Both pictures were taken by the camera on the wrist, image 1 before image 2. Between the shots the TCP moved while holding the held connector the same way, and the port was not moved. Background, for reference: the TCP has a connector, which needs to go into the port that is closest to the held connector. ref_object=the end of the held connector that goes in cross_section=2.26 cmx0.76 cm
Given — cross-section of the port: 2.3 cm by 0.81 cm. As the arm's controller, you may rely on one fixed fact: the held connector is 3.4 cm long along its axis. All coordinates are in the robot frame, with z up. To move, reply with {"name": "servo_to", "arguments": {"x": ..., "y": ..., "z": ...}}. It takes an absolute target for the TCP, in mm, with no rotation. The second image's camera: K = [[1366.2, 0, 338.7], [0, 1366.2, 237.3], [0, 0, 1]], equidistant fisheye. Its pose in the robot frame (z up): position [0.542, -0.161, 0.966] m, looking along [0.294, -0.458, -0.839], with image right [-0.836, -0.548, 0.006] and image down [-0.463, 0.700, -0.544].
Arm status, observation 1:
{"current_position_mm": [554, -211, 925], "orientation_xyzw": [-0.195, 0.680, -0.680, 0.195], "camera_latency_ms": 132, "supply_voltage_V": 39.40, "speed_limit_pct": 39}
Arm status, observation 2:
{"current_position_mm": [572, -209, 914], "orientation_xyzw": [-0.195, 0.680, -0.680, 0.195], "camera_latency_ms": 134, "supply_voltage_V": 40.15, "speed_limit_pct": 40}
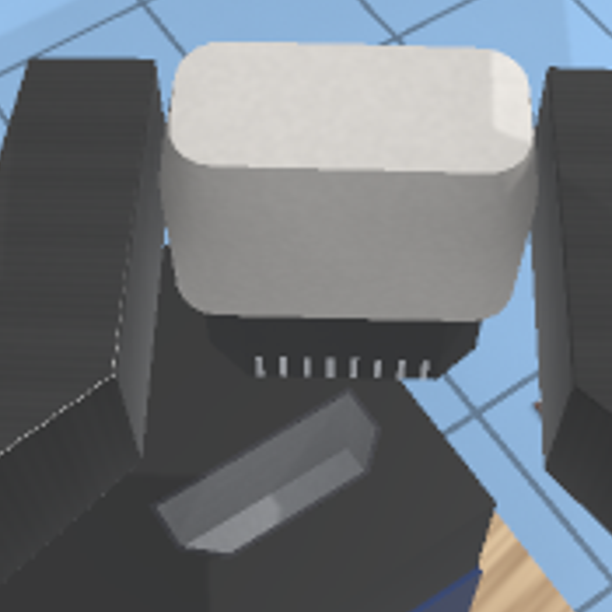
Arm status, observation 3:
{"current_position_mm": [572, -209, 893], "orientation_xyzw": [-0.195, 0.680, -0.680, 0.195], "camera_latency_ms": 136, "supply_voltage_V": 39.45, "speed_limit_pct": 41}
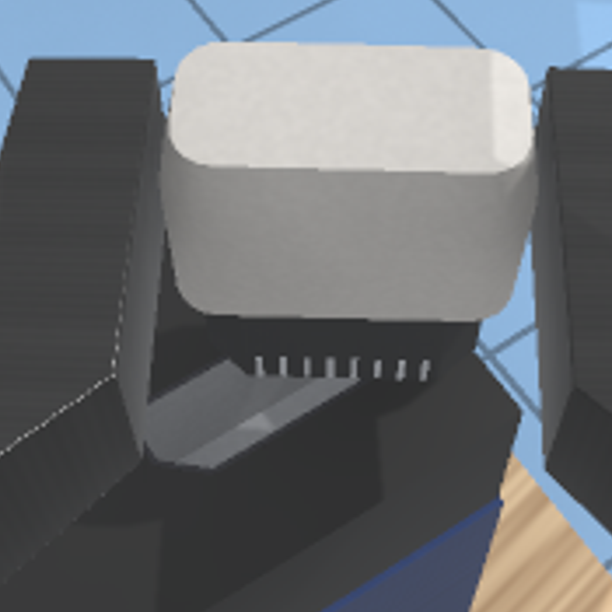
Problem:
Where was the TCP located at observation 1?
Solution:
[554, -211, 925]
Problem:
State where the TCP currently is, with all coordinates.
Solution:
[572, -209, 893]
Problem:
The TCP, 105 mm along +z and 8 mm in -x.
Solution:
{"name": "servo_to", "arguments": {"x": 564, "y": -209, "z": 998}}
